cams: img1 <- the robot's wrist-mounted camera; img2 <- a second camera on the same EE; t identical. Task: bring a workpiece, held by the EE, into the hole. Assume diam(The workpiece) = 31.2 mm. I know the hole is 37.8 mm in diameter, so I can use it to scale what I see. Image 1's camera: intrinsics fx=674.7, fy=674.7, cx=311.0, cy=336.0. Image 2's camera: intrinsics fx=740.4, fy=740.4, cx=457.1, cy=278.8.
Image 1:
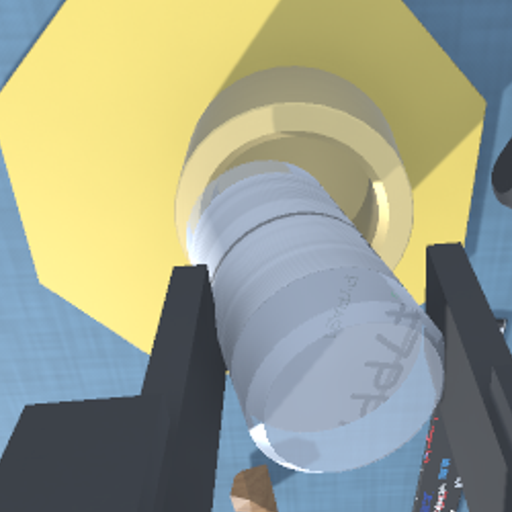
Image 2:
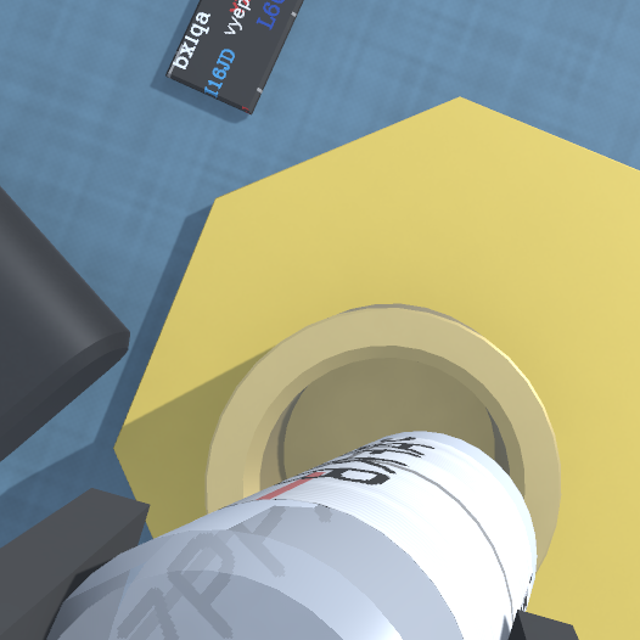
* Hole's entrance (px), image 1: [294, 223]
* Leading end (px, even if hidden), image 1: [259, 229]
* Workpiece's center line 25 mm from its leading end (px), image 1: [293, 289]
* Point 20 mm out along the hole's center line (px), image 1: [296, 270]
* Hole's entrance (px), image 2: [385, 486]
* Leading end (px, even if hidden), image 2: [424, 544]
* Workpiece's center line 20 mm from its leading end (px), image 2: [381, 593]
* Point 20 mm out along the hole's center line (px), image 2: [379, 530]
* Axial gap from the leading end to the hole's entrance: 8.7 mm
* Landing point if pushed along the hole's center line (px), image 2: [423, 523]
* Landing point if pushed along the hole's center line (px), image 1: [260, 210]
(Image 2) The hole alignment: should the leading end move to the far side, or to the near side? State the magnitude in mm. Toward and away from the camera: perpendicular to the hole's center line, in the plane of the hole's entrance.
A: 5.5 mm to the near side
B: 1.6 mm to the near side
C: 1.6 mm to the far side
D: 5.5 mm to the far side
A
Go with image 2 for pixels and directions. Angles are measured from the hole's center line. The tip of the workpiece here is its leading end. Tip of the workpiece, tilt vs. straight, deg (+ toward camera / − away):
-4°
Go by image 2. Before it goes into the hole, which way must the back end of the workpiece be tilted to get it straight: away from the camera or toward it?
The back end must be tilted 4° away from the camera.
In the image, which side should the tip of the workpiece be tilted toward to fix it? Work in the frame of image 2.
Left
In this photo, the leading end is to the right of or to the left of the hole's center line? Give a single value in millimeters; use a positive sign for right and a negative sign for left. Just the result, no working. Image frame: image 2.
5.9
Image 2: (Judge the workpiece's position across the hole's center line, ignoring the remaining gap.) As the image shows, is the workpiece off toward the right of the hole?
Yes
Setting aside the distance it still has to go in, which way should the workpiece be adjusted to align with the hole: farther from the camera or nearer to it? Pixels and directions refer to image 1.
Farther
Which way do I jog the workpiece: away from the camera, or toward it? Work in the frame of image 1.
away
